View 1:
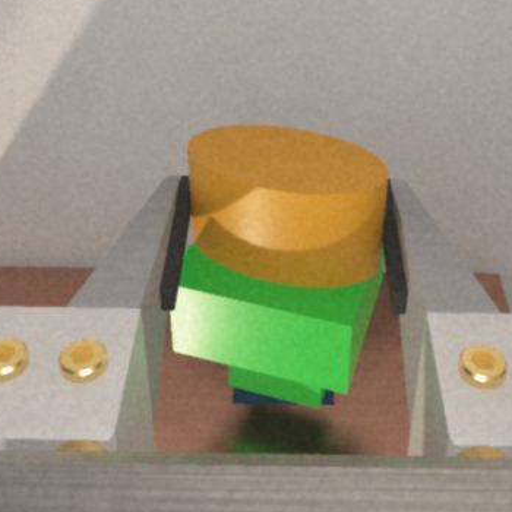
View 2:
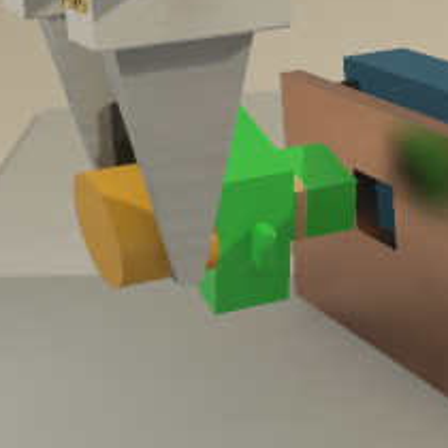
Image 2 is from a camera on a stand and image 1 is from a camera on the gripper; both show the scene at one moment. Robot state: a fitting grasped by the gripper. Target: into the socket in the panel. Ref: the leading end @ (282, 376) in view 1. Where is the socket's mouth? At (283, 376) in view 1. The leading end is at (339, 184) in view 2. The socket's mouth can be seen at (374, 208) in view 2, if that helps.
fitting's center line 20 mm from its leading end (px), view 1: (283, 293)
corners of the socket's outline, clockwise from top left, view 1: (236, 350), (332, 351), (334, 405), (232, 403)
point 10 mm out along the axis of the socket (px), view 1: (284, 339)
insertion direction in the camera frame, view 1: [-0.01, 0.85, 0.52]
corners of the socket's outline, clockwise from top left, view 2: (353, 167), (392, 186), (396, 251), (357, 229)
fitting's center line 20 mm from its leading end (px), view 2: (241, 202)
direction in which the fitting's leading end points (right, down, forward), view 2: [0.87, -0.10, 0.48]
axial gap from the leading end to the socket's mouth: 7 mm
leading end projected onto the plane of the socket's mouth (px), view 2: (372, 178)
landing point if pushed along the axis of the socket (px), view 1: (282, 403)
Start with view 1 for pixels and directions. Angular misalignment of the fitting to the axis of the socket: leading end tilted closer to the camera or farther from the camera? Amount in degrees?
0 deg
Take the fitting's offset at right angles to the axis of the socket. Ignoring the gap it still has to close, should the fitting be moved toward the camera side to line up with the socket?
No
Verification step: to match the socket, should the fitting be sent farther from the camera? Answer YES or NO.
YES
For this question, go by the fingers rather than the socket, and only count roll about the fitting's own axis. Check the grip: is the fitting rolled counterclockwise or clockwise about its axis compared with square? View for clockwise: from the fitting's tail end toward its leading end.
clockwise
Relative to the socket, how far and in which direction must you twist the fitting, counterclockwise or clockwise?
Twist it 17° counterclockwise.
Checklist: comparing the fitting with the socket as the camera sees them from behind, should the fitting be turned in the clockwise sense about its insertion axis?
No
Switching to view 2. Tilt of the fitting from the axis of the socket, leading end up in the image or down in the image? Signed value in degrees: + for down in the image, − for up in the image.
0
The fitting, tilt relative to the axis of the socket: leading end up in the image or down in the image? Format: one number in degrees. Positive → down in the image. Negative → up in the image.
0
